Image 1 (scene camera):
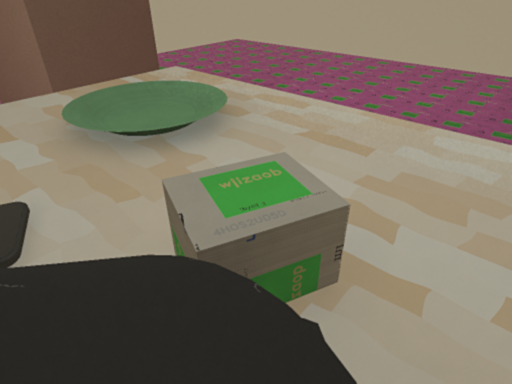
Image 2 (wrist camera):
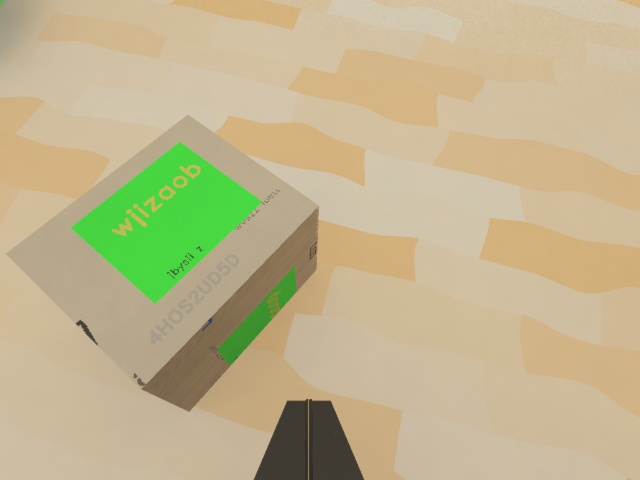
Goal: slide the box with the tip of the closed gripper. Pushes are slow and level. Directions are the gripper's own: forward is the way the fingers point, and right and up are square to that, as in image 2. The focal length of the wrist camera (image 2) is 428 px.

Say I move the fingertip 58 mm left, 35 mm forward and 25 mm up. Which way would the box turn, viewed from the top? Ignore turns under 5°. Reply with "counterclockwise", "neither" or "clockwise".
clockwise
